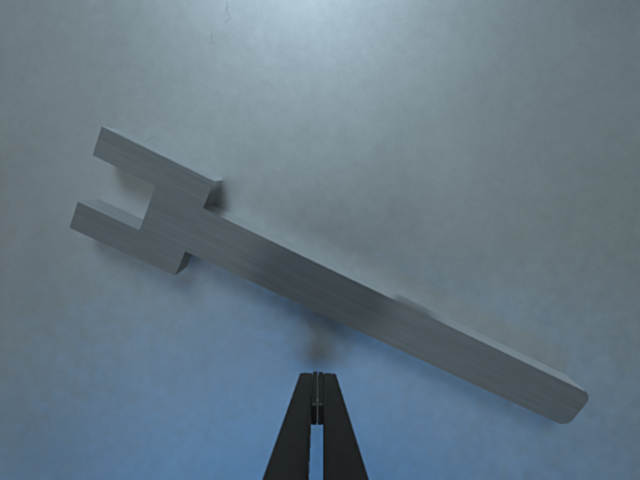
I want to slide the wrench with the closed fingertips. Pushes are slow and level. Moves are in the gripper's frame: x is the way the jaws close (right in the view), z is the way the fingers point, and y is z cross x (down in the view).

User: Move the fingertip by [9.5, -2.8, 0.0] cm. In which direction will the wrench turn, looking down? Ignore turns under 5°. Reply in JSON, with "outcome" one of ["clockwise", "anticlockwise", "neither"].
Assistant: {"outcome": "anticlockwise"}
